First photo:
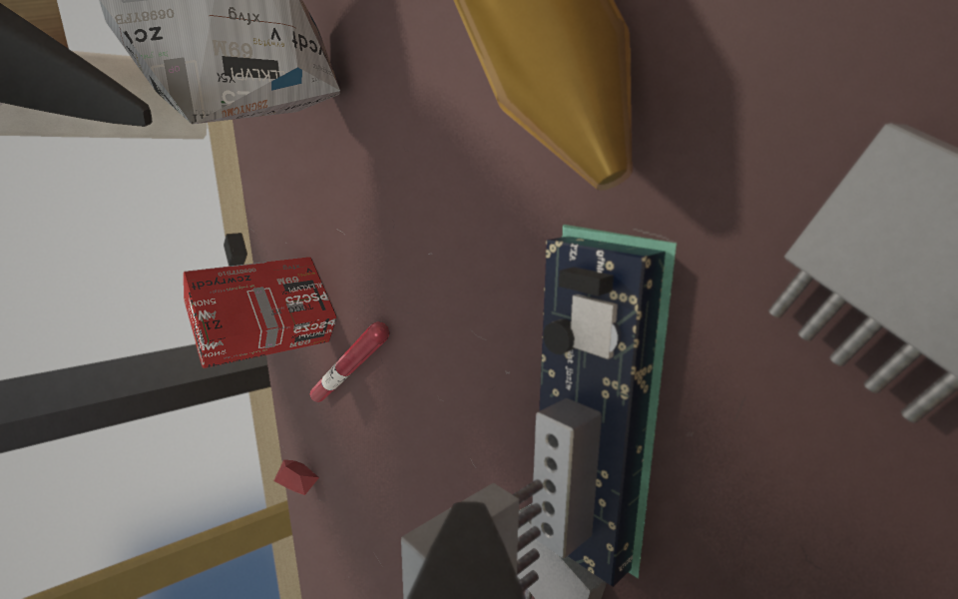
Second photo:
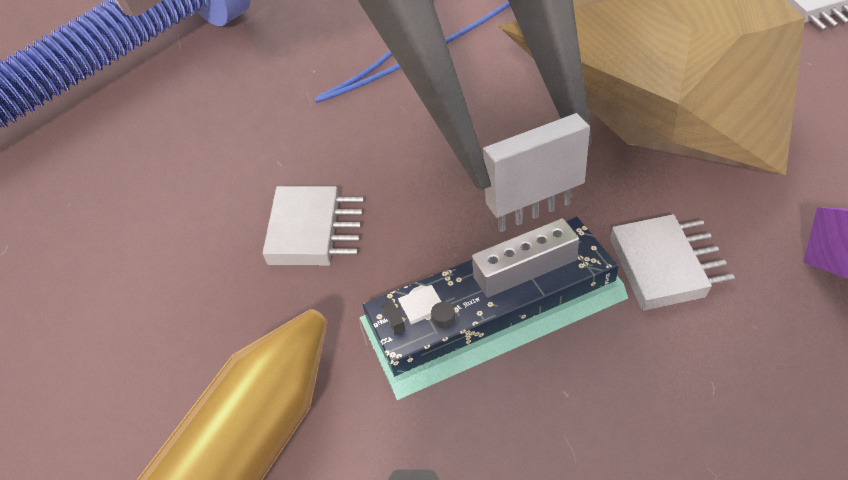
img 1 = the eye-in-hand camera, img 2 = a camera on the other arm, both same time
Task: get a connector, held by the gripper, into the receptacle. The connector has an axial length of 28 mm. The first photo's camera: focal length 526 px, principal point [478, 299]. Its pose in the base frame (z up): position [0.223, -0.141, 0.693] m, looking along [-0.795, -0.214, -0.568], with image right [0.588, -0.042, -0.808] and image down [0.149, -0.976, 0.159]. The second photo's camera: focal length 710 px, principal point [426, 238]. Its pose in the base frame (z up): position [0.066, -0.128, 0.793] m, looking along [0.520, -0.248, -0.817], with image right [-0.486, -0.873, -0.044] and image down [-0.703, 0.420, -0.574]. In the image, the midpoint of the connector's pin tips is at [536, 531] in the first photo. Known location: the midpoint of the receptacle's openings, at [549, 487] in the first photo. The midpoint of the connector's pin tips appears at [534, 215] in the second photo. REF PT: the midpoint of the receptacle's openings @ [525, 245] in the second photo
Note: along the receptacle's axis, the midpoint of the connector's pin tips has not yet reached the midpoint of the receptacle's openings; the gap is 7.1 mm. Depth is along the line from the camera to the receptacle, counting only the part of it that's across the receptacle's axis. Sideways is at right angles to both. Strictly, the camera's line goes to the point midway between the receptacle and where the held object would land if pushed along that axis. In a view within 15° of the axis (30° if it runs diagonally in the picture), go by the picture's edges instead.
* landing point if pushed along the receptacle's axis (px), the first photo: [560, 513]
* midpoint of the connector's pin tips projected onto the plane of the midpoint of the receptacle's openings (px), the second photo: [534, 233]
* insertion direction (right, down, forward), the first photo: [0.73, -0.19, 0.66]
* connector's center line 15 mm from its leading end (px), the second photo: [535, 176]

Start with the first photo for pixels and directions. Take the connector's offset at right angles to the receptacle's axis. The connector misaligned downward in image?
Yes

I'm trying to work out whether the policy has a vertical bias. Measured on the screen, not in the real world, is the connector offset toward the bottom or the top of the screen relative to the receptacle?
Bottom
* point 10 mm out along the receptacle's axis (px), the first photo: [515, 509]
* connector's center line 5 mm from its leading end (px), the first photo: [518, 544]
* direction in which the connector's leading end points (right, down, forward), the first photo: [0.73, -0.19, 0.66]
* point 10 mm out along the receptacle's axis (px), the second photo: [525, 221]

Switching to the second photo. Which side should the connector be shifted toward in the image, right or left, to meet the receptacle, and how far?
Left, 2 mm

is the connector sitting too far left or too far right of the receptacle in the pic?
too far right

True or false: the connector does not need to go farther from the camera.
True

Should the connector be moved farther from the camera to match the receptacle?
No
